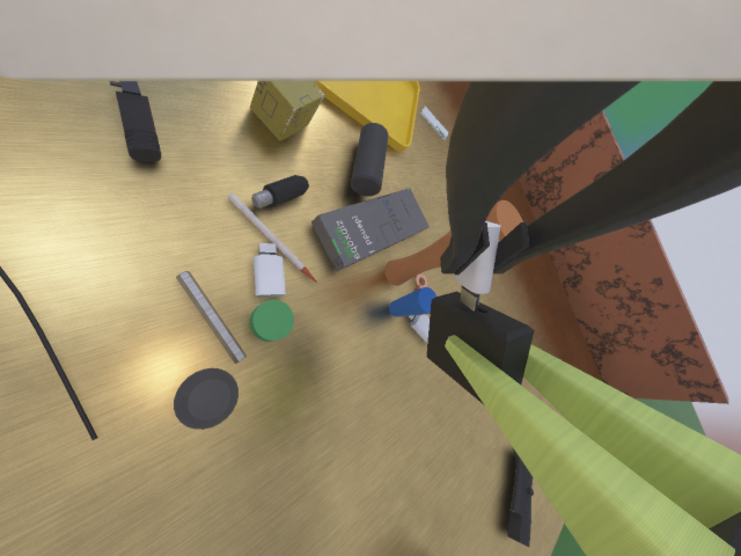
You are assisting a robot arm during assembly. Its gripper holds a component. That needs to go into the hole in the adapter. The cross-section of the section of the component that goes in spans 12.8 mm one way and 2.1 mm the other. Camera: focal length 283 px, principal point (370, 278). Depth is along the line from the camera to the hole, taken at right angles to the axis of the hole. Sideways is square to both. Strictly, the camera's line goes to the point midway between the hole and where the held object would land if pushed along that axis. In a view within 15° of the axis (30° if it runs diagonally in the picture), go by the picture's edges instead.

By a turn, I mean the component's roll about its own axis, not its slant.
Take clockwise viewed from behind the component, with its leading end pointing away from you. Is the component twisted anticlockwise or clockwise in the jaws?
Anticlockwise
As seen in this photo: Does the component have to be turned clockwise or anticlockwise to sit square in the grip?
Clockwise
